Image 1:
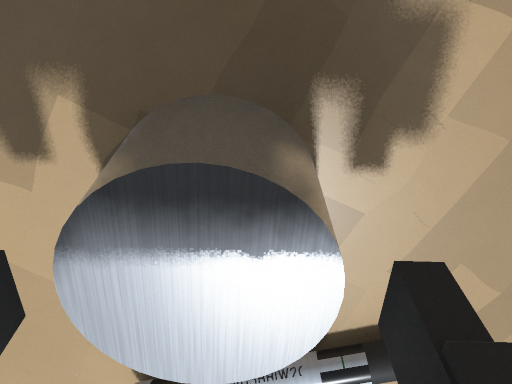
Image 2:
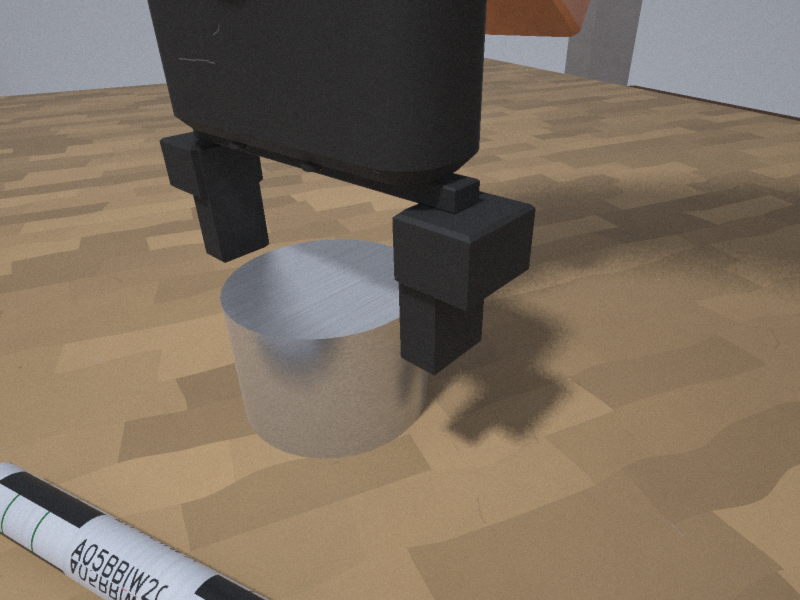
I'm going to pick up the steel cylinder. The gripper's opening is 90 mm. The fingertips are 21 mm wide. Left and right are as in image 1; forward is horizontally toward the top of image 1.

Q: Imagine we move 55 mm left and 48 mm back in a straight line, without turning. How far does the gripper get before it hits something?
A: About 16 mm
